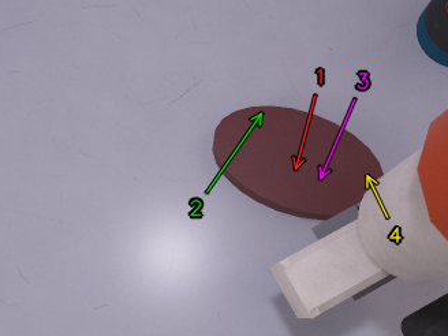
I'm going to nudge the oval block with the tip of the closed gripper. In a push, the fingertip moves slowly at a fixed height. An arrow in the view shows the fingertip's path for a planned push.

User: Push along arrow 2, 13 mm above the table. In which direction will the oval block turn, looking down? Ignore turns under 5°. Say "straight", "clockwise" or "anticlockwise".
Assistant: clockwise
